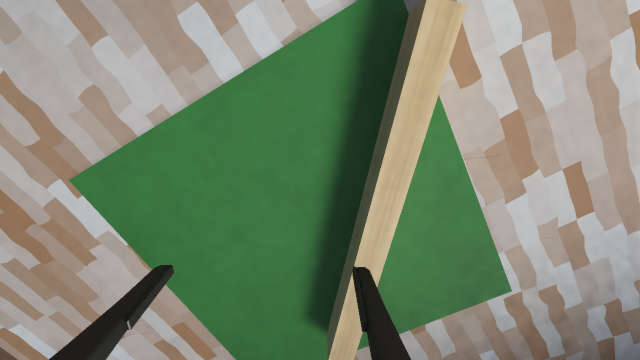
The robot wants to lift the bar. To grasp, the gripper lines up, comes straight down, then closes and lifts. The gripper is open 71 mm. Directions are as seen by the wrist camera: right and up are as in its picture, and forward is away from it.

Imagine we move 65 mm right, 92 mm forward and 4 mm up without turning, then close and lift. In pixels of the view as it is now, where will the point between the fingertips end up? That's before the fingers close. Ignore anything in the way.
(377, 222)

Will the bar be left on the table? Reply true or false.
false

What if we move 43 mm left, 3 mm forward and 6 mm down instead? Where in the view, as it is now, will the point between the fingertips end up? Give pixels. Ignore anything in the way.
(158, 282)

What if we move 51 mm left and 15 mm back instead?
(104, 283)

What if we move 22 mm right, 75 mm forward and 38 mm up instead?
(319, 176)

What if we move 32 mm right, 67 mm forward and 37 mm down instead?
(333, 290)

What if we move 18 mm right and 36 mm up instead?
(309, 179)

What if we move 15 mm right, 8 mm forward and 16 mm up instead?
(301, 226)

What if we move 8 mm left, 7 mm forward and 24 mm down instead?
(248, 320)
